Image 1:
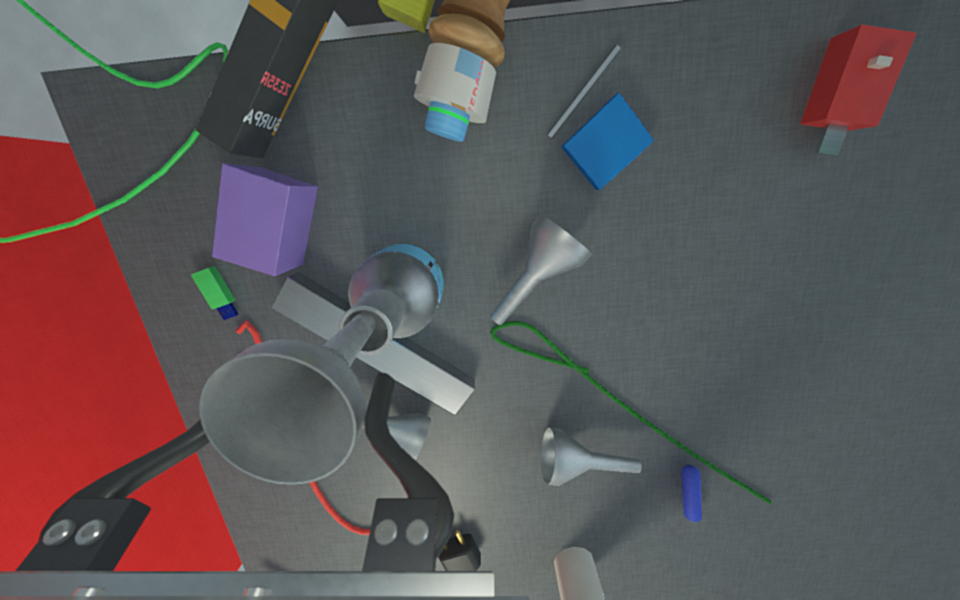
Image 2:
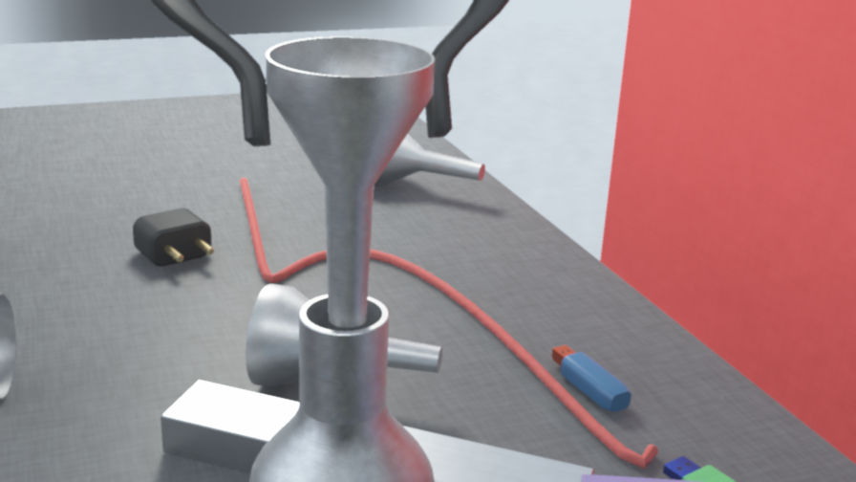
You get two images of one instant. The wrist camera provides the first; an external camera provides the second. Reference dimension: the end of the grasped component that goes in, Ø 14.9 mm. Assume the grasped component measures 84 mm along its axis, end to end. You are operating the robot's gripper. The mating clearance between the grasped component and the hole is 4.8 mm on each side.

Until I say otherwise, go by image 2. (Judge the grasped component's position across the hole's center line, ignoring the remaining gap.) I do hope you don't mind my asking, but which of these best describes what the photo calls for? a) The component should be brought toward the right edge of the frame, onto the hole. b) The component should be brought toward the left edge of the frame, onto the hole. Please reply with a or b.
b
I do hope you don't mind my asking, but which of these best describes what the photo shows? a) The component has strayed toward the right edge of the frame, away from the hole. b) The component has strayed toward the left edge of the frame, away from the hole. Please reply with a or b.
a
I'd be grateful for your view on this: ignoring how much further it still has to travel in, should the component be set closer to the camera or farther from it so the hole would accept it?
farther
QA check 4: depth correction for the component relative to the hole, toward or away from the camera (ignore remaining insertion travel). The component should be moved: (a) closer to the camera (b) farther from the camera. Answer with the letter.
b
